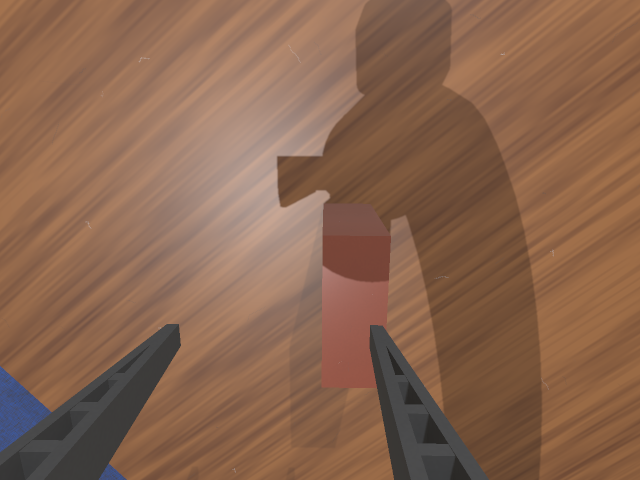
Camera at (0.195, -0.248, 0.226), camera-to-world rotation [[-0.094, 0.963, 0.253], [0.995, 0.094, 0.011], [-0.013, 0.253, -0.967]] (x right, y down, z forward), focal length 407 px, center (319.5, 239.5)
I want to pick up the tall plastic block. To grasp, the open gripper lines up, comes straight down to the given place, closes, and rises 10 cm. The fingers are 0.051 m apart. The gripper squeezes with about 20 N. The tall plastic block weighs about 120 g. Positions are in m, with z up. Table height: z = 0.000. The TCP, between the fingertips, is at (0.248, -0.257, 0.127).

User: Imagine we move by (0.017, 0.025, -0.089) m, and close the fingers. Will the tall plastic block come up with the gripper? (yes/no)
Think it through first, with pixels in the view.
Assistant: Open fingertips: (293, 284) and (397, 284)
Their height above the table: 0.038 m
Way in: clear.
The fingers overlap it by 0.036 m from their tips.
Width at the pads: 0.025 m
Once gripped, the pads press on it head-on.
Weight: about 120 g
Center of mass: (349, 283), 0.002 m horizontally from the middle of where it's gripped
The pads can hold that.
Answer: yes
